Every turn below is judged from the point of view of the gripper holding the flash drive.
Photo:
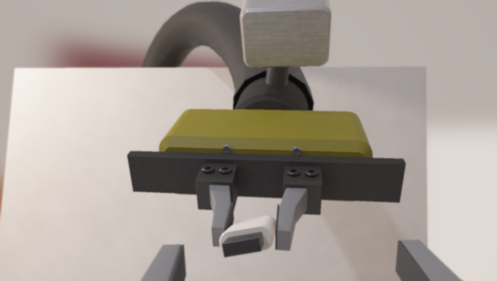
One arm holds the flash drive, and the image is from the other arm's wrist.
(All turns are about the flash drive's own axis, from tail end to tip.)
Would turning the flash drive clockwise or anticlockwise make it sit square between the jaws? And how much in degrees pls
12° anticlockwise
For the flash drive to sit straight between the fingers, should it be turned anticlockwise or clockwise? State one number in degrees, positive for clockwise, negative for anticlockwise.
-12
